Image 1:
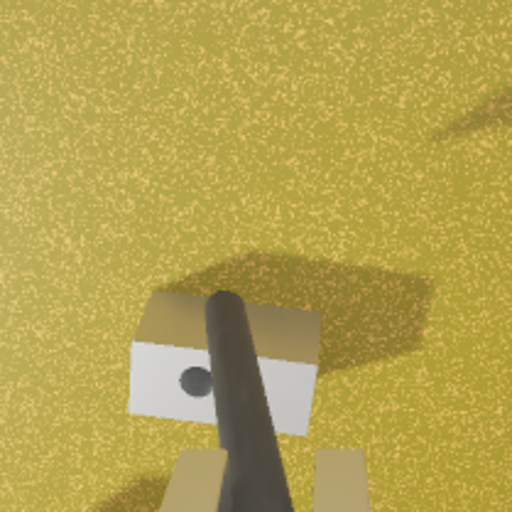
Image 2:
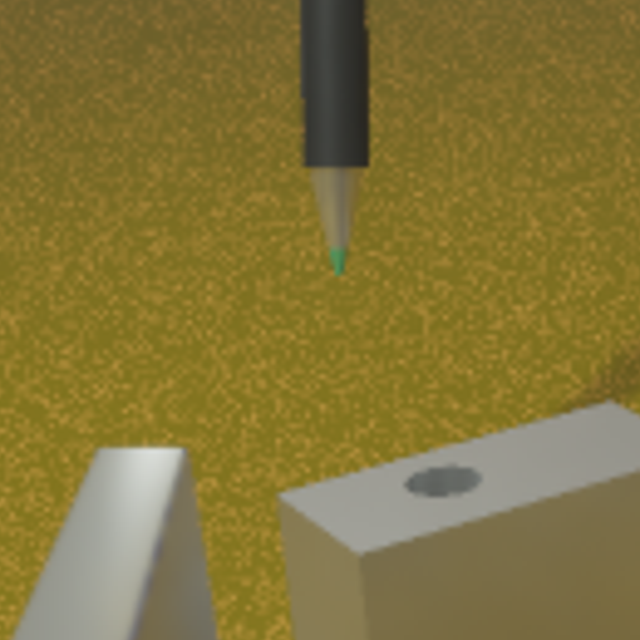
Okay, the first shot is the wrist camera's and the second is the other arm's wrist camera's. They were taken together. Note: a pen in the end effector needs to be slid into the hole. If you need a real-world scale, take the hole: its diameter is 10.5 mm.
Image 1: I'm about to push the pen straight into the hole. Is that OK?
No. Tilt the pen's back end 7° to the left and 11° away from the viewer, pivoting on its leading end. Shift the pen 39.5 mm away from the viewer. Then push it straight in.
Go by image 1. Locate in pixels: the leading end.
(221, 291)
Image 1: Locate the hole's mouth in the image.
(197, 382)
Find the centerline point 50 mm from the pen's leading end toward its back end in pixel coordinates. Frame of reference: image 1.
(233, 360)
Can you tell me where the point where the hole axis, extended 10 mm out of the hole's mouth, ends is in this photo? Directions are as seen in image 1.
(192, 400)
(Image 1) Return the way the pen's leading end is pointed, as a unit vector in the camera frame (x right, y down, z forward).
[-0.19, -0.47, 0.86]
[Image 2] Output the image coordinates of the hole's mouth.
(443, 481)
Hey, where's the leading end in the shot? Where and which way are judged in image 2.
(339, 275)
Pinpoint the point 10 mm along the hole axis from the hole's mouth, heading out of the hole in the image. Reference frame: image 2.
(438, 411)
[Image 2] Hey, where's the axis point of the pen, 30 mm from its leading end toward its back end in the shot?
(334, 72)
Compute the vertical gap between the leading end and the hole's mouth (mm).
18.7 mm
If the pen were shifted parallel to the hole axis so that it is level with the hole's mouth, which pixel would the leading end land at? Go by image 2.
(350, 394)
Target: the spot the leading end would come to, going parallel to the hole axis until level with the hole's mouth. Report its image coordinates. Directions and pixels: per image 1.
(229, 261)
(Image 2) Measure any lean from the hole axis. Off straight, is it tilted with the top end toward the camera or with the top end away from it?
Top away
